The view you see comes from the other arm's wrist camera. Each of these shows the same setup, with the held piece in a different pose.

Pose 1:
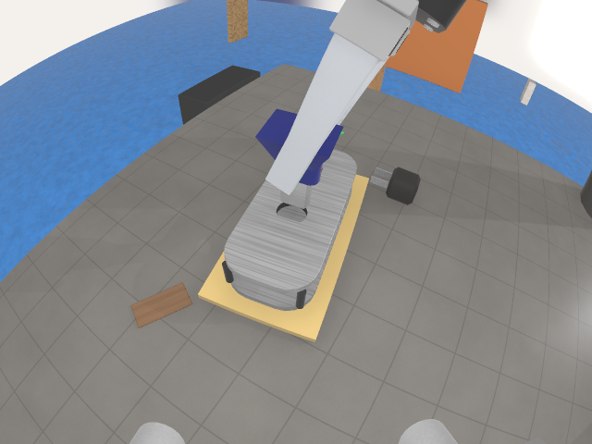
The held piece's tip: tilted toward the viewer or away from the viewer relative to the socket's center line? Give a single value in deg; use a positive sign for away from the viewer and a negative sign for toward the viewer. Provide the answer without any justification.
+5

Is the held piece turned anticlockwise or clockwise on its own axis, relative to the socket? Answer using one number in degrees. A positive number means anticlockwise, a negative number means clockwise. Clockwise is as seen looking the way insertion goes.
0

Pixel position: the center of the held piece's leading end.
(295, 199)

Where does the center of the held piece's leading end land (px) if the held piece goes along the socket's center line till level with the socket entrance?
(294, 212)

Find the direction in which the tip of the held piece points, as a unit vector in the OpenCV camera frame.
[-0.05, 0.58, 0.81]

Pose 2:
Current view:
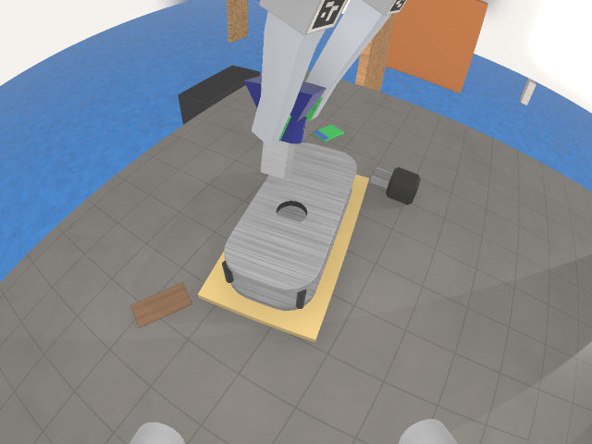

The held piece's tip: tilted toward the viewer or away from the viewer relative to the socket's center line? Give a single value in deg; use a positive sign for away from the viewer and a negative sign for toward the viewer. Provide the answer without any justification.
-13

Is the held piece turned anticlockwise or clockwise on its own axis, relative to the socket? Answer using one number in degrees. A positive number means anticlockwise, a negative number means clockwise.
-3

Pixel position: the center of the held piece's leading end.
(275, 172)

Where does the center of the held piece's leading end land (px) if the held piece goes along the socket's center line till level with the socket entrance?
(275, 205)

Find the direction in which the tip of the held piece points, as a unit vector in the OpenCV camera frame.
[-0.14, 0.80, 0.58]

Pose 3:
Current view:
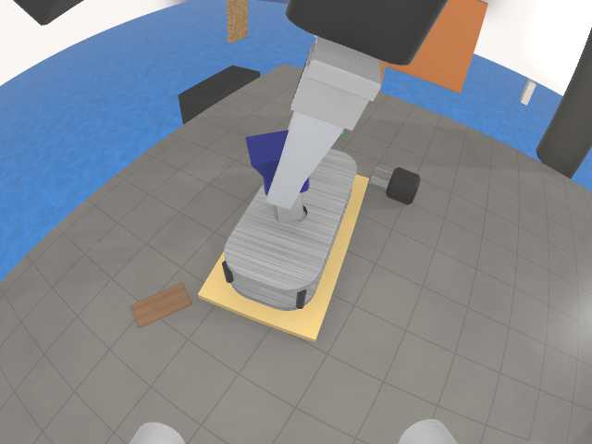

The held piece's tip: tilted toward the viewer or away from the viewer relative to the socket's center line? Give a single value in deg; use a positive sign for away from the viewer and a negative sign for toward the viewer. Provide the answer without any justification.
-1

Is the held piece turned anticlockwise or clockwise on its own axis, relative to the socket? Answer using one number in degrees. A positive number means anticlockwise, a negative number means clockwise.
+33

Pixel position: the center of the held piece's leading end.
(288, 215)

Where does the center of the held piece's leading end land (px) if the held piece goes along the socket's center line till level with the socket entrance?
(288, 217)

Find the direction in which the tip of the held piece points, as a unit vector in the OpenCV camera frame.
[0.03, 0.67, 0.74]

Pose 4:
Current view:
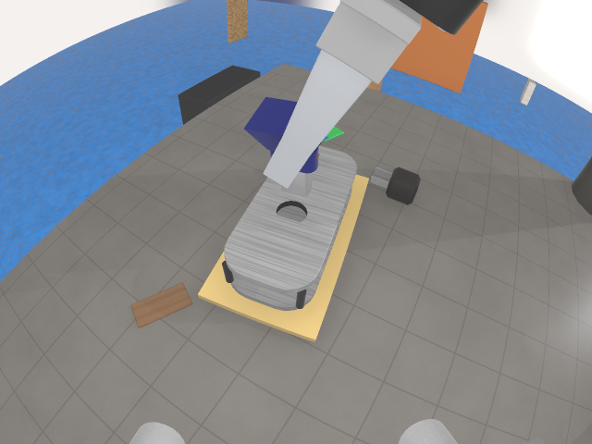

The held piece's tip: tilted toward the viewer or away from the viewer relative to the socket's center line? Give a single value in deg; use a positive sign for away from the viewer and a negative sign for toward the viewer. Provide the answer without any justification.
+9

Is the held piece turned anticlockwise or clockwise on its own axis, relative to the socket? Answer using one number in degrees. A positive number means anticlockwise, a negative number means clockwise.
0

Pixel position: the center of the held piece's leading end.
(296, 188)

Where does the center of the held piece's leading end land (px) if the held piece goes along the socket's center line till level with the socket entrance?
(294, 212)

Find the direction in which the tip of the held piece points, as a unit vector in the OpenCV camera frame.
[0.05, 0.53, 0.84]

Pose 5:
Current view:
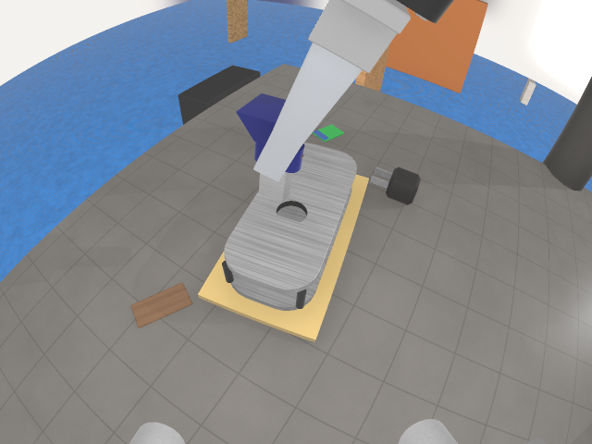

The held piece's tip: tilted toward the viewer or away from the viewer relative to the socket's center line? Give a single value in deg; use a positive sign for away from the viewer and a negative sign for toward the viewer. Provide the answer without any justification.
-3

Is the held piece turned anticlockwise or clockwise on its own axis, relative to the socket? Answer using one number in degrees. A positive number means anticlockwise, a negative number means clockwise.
-3

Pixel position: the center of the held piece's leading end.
(274, 193)

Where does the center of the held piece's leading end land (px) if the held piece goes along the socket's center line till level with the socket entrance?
(274, 217)

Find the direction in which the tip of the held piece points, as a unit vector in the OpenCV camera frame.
[-0.12, 0.69, 0.71]

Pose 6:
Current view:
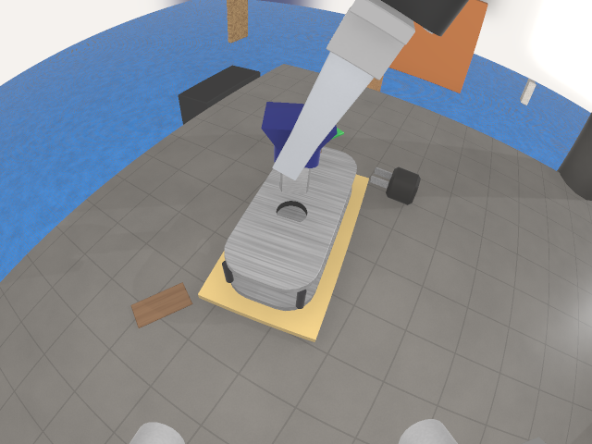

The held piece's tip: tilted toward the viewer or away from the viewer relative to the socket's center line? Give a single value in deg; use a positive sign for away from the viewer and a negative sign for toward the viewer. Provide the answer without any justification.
+2

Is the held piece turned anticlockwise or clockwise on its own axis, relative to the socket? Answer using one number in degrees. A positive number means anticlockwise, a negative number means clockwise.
+18

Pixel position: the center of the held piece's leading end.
(294, 187)

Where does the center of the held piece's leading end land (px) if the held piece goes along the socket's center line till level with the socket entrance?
(293, 202)

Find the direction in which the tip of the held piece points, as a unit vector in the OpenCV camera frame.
[-0.06, 0.62, 0.78]

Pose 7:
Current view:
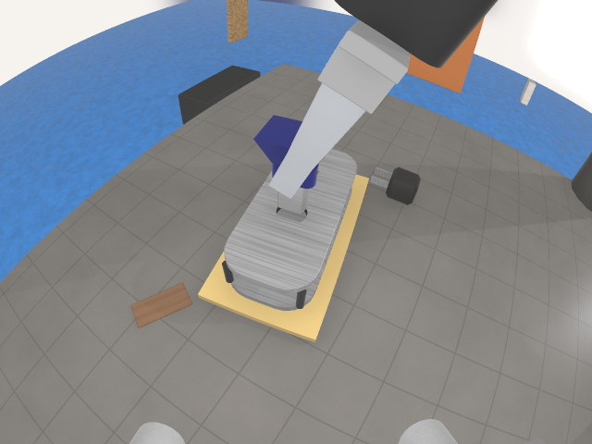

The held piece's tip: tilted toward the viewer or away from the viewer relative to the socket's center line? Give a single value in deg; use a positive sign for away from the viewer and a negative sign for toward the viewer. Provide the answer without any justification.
0

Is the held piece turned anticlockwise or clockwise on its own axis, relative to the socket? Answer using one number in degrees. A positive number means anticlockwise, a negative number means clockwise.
0

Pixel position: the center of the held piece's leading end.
(292, 205)

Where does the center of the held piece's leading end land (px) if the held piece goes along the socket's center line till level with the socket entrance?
(291, 212)

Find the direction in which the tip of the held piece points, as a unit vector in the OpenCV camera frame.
[-0.05, 0.65, 0.76]

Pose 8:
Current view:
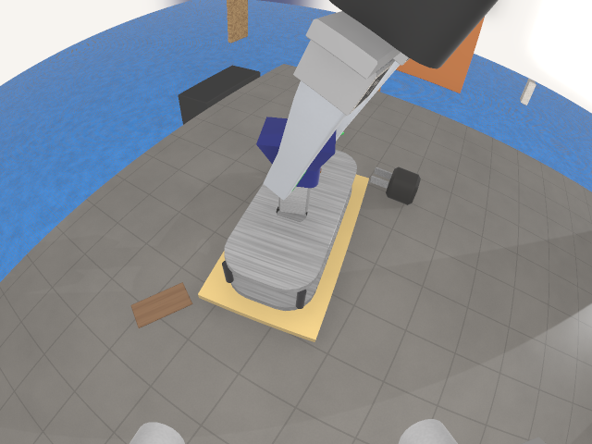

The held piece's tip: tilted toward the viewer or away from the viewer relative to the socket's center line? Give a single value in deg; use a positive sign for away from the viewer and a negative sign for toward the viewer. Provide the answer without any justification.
0

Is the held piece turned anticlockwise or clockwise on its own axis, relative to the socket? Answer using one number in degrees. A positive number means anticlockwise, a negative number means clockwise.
+13

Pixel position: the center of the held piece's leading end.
(293, 207)

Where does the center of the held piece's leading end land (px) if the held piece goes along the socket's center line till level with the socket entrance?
(292, 217)

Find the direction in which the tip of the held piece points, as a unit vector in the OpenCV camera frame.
[-0.05, 0.65, 0.76]
